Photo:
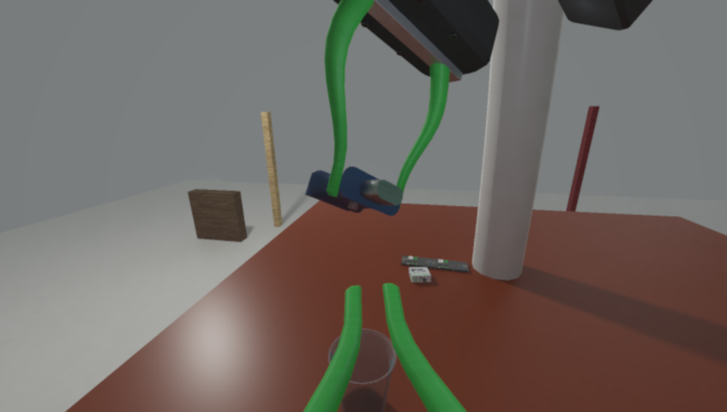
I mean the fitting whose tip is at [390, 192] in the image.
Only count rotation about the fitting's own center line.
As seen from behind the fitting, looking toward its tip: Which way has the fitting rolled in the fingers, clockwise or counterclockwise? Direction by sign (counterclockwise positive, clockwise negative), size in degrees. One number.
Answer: 8
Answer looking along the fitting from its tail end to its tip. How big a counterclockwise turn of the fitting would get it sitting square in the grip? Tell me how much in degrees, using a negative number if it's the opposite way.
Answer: -8
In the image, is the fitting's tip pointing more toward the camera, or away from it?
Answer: toward
